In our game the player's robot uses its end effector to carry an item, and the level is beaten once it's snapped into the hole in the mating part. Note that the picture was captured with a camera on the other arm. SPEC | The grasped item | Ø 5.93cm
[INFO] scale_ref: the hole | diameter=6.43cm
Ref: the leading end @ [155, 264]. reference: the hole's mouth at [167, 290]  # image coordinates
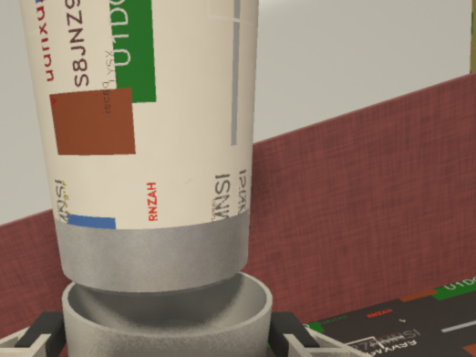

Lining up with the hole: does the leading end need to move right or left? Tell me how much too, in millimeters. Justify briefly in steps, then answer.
Leading end at [155, 264], hole at [167, 290]
Gap along the axis ≈ 8.0 mm
Pushed straight in, it lands at [155, 287]
Its miss has a component of 11.6 px left
Scale that way ≈ 3.01 px/mm
Offset = 11.6 / 3.01 = 3.9 mm
Final answer: Right, 3.9 mm

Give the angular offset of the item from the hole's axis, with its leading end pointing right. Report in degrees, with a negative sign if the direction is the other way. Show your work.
Leading end at [155, 264]
50 mm back along its center line: [145, 89]
If it were straight, that would be at [154, 89]
The difference has a component of 8.6 px left
At about 3.63 px/mm, that's 8.6 / 3.63 = 2.4 mm
Its tail end leans asin(2.4 / 50) = 3° that way, so its leading end points right
Final answer: +3

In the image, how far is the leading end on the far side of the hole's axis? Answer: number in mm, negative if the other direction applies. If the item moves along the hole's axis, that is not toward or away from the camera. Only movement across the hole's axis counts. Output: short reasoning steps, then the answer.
Leading end at [155, 264], hole at [167, 290]
Gap along the axis ≈ 8.0 mm
Pushed straight in, it lands at [155, 287]
Its miss has a component of 3.5 px farther from the camera
Scale that way ≈ 1.07 px/mm
Offset = 3.5 / 1.07 = 3.3 mm
Final answer: +3.3
